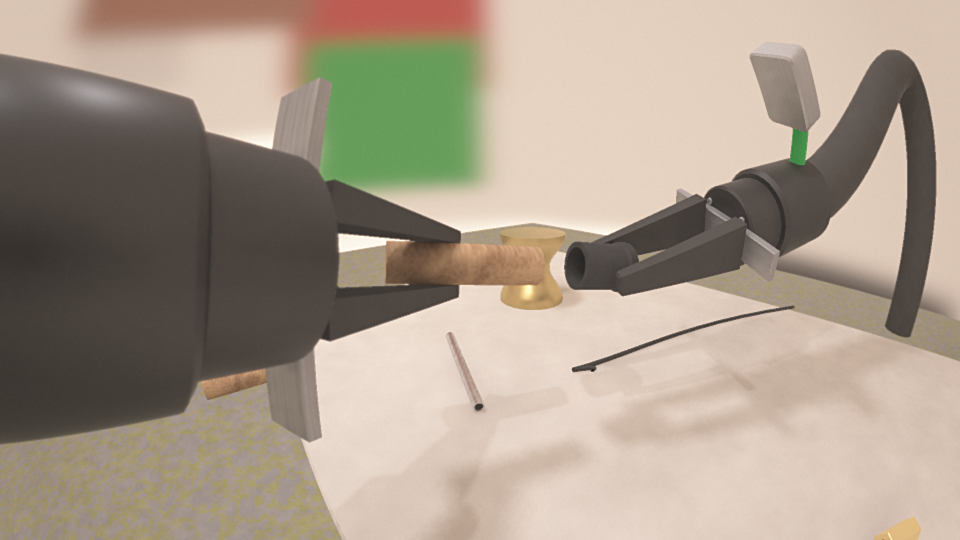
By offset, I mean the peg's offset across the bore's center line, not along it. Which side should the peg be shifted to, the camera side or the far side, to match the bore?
The far side, 2.5 mm.

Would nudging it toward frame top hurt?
No

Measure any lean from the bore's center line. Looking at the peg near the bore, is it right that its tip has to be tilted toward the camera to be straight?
Yes

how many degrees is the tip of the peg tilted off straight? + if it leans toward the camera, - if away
-2.4°
